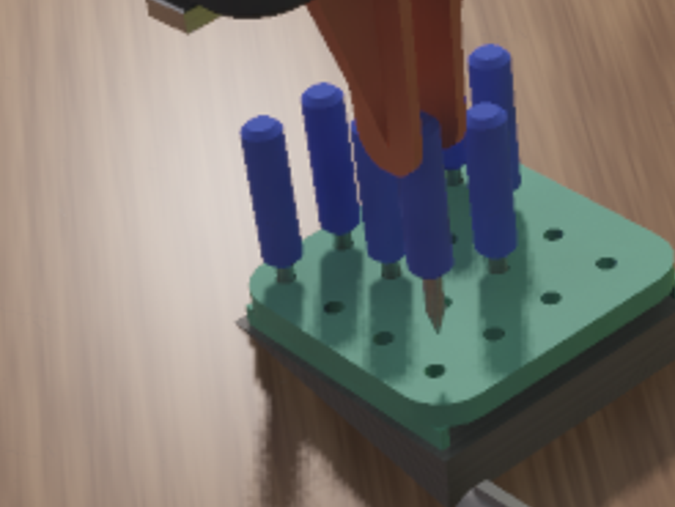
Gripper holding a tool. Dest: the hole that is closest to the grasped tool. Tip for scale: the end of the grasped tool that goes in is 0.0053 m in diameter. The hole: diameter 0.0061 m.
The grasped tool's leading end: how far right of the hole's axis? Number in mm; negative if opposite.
2.0
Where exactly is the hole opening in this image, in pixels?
(434, 370)
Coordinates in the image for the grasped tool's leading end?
(438, 333)
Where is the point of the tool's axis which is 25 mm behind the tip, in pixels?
(429, 255)
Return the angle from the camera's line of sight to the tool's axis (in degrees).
53
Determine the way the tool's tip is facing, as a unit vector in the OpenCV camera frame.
[0.12, 0.75, 0.66]
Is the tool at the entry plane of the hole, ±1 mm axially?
no
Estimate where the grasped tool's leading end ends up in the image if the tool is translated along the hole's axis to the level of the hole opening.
(442, 368)
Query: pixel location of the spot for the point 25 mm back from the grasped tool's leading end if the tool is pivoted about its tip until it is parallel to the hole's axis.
(429, 256)
